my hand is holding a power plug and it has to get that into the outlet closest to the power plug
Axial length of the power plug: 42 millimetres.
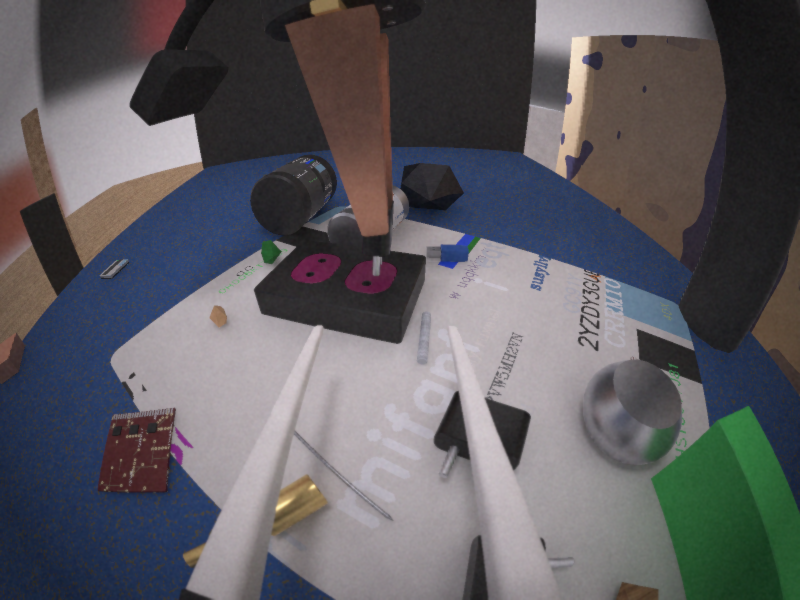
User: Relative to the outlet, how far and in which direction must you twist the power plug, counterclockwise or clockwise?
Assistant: Twist it 14° clockwise.
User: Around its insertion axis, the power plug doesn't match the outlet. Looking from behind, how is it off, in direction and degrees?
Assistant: Counter-clockwise by 14°
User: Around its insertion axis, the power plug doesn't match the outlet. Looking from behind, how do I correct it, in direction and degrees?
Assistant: Clockwise by 14°
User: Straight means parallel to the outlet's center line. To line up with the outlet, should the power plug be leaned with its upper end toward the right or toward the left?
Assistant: Its upper end should be leaned toward the left.
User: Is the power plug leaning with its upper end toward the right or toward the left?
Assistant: Its upper end is leaning toward the right.
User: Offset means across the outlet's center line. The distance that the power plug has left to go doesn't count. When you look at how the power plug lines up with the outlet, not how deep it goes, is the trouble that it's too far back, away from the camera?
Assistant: No
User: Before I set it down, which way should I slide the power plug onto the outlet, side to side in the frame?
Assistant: Left
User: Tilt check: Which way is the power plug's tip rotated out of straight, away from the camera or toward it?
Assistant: The tip is rotated 11° toward the camera.
